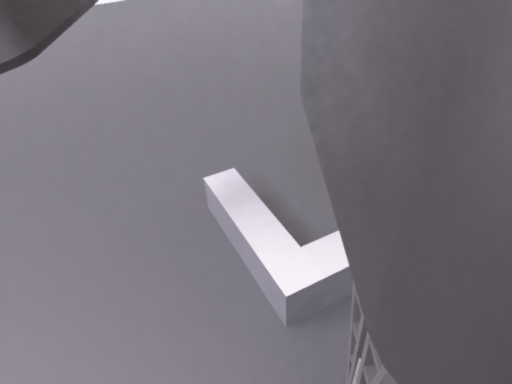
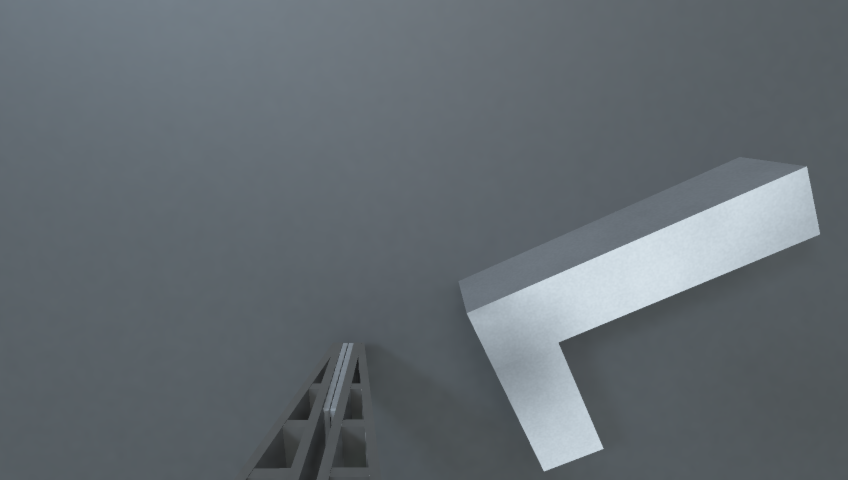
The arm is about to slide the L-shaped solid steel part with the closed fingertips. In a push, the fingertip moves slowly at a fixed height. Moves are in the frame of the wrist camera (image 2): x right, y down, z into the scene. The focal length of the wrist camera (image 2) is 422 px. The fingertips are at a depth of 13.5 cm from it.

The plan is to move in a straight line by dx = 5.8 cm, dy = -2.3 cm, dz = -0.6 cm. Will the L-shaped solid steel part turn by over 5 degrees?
Yes.

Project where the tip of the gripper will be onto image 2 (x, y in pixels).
[536, 286]

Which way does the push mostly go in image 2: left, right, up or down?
right

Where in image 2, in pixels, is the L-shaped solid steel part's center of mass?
[593, 301]

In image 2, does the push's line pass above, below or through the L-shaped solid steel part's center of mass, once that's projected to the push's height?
Above it

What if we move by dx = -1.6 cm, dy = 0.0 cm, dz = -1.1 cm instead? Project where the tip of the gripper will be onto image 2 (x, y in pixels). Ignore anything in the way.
[288, 369]

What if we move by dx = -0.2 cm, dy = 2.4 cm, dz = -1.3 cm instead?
[333, 453]
